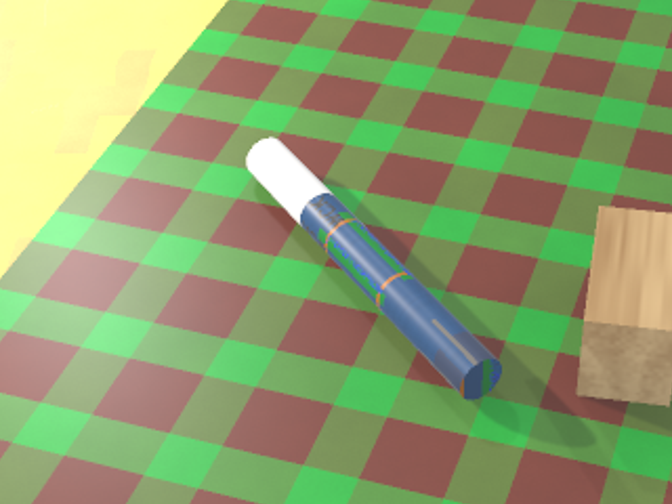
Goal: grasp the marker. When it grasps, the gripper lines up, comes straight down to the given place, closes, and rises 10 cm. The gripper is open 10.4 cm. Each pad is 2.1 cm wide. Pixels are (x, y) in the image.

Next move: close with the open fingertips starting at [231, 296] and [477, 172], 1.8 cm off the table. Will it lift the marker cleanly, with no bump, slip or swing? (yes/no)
no
